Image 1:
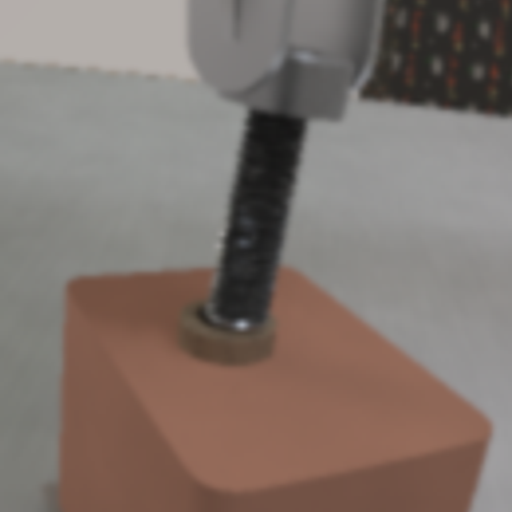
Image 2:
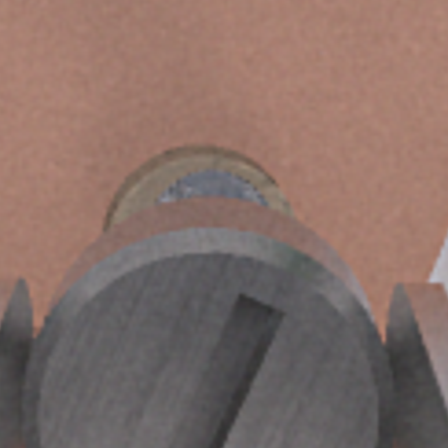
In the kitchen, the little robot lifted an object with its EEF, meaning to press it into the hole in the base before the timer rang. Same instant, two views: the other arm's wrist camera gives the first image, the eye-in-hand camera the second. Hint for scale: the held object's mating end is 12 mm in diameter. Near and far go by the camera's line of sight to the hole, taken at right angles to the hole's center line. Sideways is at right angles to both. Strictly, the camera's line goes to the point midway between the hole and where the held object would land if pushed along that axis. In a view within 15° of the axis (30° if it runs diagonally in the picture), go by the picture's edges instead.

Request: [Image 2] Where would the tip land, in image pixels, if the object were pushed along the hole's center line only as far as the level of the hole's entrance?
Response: (210, 228)
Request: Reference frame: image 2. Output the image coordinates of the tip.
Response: (211, 230)
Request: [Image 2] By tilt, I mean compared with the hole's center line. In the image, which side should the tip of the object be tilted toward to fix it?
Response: Left
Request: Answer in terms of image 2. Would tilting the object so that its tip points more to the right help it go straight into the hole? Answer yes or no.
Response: no
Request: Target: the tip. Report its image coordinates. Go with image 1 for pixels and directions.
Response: (235, 318)
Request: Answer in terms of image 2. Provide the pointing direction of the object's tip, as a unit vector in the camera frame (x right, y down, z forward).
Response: [-0.01, -0.09, 1.00]
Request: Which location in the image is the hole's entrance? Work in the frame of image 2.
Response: (204, 254)
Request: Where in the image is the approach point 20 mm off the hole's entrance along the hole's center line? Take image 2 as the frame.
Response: (229, 318)
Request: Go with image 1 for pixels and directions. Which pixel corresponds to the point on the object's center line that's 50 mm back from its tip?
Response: (291, 47)
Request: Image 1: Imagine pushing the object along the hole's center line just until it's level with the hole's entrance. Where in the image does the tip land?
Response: (235, 321)
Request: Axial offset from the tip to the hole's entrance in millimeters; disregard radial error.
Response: 0.8 mm
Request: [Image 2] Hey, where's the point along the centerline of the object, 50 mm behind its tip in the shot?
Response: (208, 418)
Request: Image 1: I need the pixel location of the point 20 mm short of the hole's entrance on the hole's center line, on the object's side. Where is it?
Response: (240, 214)
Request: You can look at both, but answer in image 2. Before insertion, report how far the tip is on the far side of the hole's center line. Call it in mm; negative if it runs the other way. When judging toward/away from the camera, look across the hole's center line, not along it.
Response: -2.0
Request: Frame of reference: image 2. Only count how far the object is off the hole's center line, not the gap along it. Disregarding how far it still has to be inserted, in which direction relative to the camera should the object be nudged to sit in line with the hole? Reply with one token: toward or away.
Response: away
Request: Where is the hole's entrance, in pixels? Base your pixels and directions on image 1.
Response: (228, 316)
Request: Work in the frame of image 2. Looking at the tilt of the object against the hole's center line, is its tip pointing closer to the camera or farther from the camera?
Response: farther
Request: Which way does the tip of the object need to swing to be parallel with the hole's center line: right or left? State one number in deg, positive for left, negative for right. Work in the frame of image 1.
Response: -5
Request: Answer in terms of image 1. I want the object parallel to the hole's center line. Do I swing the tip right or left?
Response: right
